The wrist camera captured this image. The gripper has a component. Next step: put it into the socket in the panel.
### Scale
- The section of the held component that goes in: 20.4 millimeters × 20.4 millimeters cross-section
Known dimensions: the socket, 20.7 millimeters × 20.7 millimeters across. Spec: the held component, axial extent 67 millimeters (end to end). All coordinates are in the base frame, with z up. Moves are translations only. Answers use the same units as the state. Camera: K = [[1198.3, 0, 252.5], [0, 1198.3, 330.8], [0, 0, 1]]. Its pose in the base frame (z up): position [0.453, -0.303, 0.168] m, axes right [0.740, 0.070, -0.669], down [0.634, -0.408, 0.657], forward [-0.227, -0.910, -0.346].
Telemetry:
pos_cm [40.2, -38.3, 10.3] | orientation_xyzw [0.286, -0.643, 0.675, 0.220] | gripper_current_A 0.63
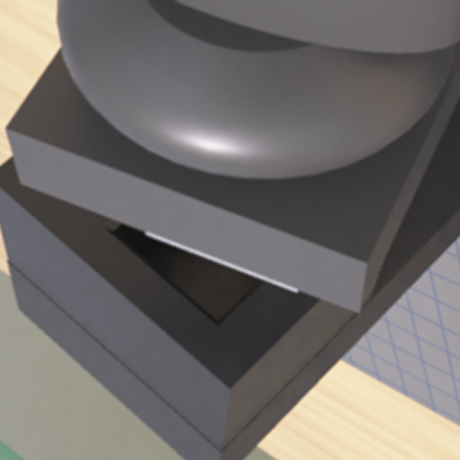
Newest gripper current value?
0.63 A
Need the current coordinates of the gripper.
[40.2, -38.3, 10.3]
